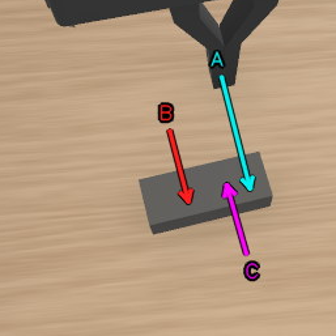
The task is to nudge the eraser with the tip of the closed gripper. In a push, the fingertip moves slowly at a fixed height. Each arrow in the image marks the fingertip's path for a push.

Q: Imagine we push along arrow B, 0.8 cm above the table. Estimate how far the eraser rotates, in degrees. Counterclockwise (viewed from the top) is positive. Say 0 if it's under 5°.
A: 28
